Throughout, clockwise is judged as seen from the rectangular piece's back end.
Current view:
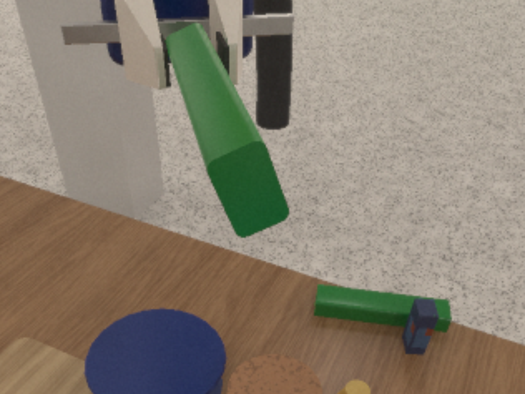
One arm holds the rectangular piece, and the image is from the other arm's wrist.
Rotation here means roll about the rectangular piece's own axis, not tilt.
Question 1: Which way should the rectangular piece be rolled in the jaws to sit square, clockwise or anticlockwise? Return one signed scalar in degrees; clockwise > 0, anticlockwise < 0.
-21
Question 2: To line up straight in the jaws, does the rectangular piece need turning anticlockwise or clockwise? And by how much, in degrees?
21 deg anticlockwise
